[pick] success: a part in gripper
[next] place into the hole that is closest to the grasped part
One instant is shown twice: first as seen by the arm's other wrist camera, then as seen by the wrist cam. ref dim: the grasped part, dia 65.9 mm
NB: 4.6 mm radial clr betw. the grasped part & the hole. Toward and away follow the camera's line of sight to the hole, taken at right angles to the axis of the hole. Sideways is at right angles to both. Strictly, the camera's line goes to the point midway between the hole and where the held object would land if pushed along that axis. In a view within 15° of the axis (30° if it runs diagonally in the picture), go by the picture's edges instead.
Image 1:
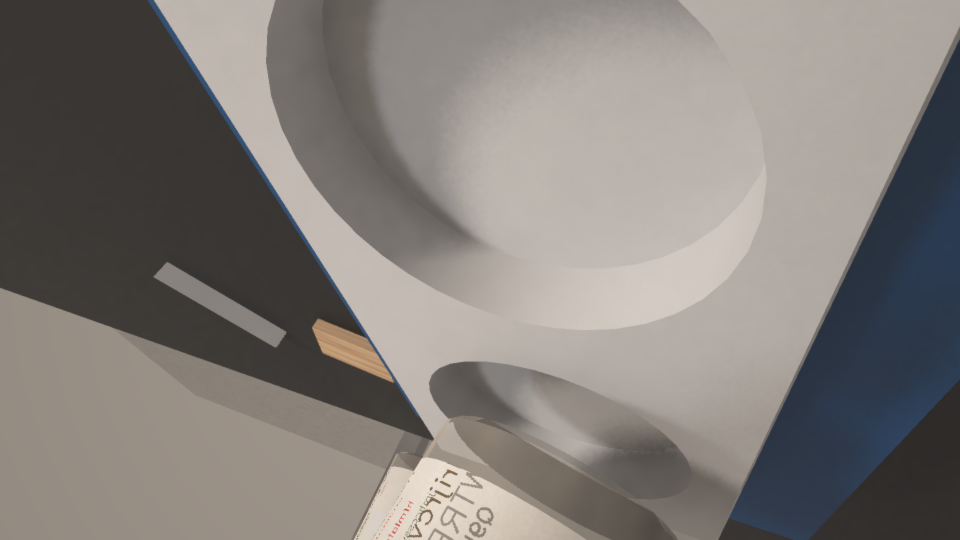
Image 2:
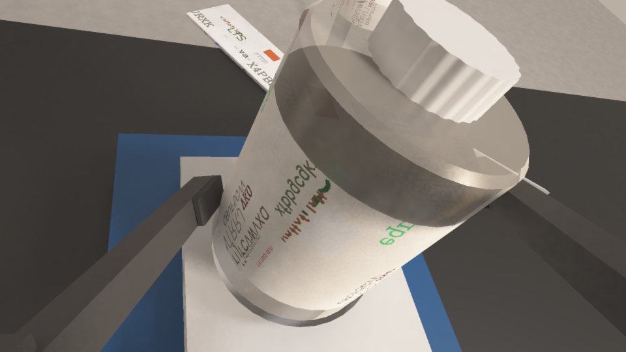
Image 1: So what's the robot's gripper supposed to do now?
Swing the part's back end 8° right and 4° closer to the camera, pivoting on its leading end. Shift the part 5.8 mm left and 7.0 mm farther from the camera. Then guide it straight in.
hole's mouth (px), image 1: (550, 436)
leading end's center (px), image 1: (557, 486)
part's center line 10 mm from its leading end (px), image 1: (539, 523)
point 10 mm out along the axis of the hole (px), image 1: (539, 470)
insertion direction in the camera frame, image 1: [0.38, -0.75, 0.54]
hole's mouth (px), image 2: (297, 239)
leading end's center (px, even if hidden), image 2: (292, 238)
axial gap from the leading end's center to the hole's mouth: 14.0 mm
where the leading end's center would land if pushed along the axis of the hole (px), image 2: (284, 252)
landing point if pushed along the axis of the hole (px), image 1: (573, 435)
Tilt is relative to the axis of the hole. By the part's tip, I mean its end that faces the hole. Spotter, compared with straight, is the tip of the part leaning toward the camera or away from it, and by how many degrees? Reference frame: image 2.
Toward the camera, 7°
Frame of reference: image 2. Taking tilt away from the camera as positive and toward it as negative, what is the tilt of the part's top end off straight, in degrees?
+7°
